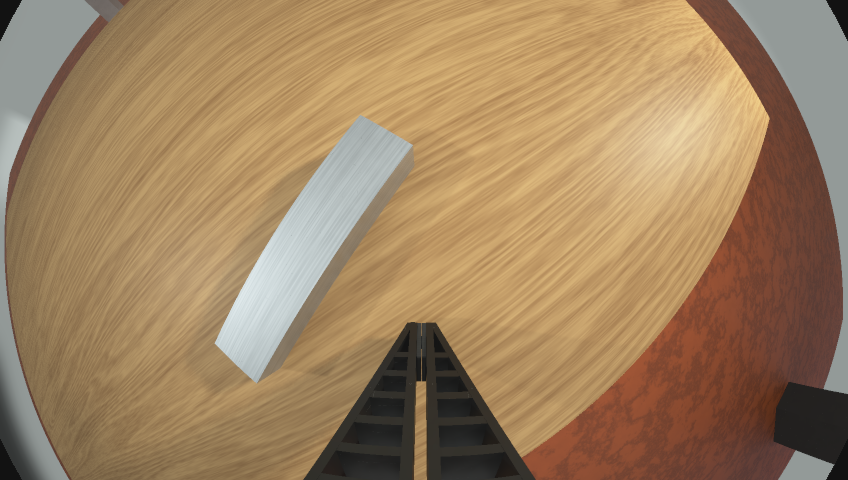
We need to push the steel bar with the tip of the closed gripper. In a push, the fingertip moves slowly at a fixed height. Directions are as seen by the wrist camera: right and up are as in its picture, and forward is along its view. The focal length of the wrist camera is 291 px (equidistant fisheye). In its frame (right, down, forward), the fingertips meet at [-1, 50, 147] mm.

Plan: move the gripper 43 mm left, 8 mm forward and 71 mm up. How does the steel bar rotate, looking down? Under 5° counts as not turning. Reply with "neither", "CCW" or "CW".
CCW

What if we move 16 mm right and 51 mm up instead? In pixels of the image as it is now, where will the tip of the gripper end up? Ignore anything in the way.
[452, 237]
